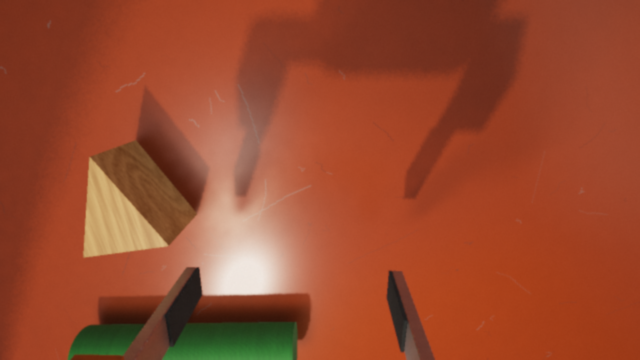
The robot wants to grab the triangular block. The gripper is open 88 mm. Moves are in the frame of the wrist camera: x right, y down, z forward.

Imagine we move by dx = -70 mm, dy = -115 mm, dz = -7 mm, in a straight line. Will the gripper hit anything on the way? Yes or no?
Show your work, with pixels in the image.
Path of the gripper's tip: [293, 282] to [137, 32]
Height above the table: 44 mm to 16 mm
After 34 mm, a finger hits the triangular block at [157, 233].
Answer: Yes

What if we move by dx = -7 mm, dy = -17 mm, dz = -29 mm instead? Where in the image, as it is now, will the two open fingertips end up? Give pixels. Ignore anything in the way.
[156, 259] and [384, 263]

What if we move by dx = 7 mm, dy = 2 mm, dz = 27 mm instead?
[231, 268] and [390, 271]

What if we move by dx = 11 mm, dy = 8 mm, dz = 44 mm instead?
[245, 271] and [390, 273]

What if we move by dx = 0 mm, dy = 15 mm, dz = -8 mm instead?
[195, 318] and [390, 322]

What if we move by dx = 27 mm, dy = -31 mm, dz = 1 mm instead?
[258, 214] and [444, 217]

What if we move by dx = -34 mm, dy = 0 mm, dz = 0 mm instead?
[129, 280] and [315, 284]
